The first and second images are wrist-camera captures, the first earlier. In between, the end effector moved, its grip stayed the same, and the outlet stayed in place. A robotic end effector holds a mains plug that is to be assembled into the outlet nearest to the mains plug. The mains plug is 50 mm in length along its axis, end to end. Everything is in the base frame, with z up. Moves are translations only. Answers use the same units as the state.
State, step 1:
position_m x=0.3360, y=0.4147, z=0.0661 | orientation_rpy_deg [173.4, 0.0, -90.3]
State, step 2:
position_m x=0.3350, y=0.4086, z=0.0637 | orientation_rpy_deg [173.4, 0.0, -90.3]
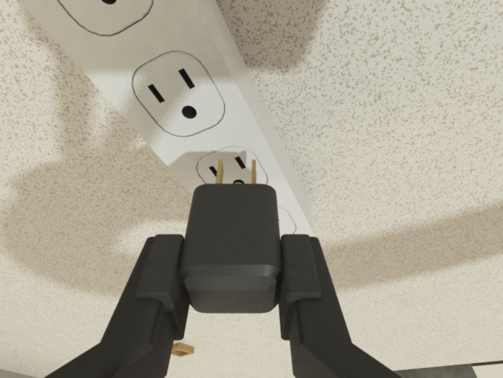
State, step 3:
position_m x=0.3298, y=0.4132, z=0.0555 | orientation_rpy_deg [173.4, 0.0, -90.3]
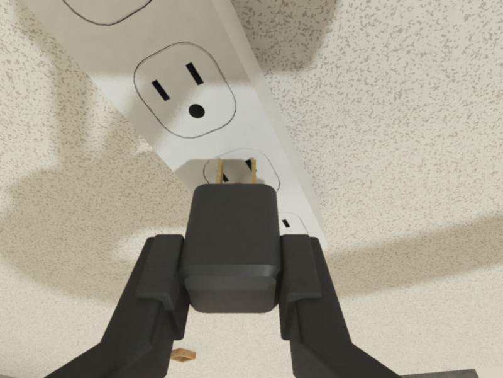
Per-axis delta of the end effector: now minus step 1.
x=-0.0062, y=-0.0015, z=-0.0106
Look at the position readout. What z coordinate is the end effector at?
0.0555
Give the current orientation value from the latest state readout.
[173.4, 0.0, -90.3]
